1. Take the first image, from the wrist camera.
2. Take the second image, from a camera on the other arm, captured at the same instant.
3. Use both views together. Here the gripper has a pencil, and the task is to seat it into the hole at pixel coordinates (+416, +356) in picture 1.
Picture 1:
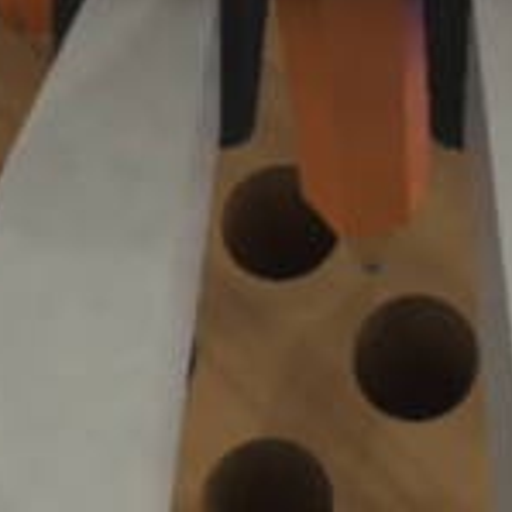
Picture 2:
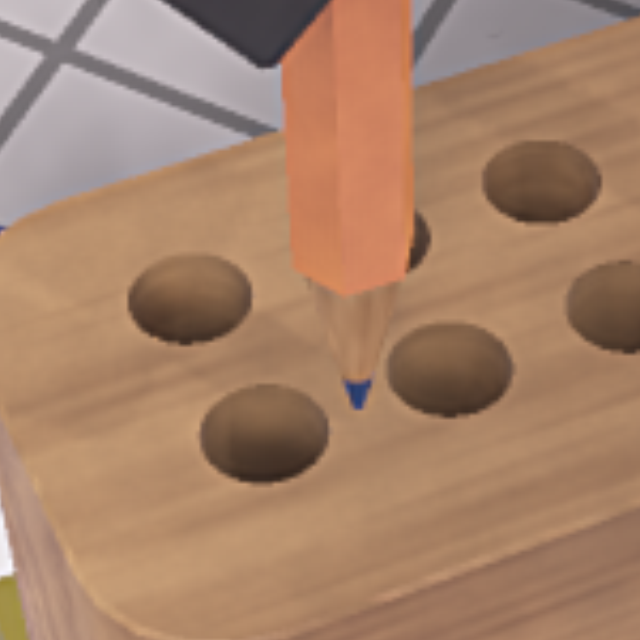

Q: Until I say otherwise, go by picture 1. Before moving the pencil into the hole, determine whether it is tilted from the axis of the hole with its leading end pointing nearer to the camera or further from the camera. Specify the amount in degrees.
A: 0°
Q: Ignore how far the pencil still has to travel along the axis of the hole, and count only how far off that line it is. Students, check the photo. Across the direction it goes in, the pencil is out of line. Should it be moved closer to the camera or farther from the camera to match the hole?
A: Closer
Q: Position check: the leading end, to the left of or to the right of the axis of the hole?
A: Left
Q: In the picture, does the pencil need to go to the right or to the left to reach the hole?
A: It needs to go to the right.
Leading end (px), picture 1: (371, 268)
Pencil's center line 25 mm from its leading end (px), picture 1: (358, 84)
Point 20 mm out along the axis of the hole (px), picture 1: (424, 226)
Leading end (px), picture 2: (358, 405)
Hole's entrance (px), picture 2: (264, 433)
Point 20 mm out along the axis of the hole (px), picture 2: (243, 196)
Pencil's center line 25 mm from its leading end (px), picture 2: (347, 87)
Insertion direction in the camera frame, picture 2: [0.00, 0.65, 0.76]
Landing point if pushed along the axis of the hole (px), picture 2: (359, 421)
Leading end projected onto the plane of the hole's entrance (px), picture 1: (371, 277)
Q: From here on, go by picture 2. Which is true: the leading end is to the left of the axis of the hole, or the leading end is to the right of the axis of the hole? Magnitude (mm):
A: Right, 5.7 mm
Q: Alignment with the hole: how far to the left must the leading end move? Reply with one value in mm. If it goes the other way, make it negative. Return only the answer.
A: 5.7
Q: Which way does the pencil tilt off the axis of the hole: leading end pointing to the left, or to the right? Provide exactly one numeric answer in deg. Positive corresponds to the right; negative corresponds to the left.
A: -1
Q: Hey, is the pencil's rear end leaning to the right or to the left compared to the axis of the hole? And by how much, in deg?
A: Right, 1°
